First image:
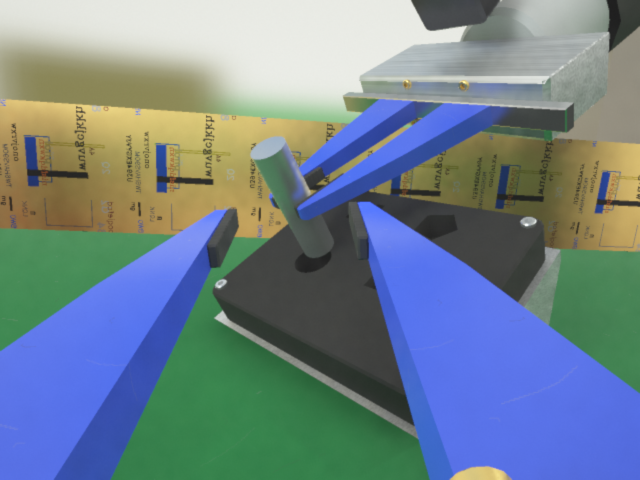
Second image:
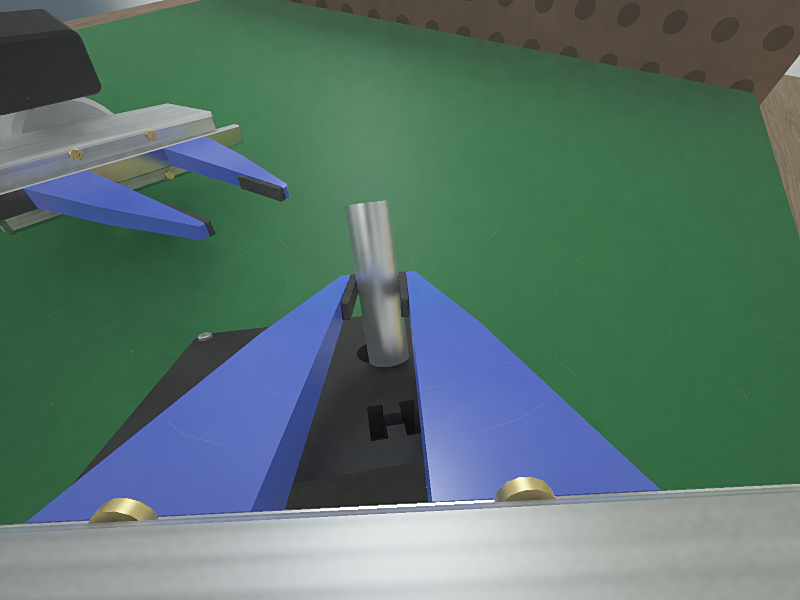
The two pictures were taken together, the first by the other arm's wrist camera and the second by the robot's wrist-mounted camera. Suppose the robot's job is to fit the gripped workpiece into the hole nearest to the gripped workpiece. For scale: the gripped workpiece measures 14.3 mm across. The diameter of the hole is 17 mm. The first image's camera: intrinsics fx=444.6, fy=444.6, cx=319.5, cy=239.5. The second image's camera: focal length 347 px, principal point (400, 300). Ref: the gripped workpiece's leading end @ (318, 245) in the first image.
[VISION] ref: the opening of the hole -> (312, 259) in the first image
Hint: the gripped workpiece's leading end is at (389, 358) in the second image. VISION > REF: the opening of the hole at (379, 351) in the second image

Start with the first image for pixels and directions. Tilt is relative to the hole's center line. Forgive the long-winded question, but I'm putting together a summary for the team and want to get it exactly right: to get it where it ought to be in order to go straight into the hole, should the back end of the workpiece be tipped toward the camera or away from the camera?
Away
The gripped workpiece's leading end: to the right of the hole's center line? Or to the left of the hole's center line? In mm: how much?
4.7 mm right
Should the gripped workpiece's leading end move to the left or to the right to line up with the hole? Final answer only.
Left
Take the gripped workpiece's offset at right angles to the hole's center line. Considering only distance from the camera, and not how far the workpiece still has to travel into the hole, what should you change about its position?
Move it closer to the camera
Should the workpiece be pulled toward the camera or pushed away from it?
pulled
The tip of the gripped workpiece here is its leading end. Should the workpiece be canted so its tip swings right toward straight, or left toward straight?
Left
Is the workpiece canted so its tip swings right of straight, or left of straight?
Right
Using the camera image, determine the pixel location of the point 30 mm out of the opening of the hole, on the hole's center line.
(289, 202)
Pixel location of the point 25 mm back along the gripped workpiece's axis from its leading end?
(297, 204)
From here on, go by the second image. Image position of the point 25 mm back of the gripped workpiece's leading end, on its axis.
(379, 290)
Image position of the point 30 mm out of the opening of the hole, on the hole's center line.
(372, 275)
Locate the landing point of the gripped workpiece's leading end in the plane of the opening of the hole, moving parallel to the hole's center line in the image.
(389, 361)
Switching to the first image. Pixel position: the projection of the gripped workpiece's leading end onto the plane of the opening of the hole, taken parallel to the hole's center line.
(319, 248)
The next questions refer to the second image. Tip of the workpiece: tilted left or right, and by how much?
Right by 4°
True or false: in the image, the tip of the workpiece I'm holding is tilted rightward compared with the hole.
True
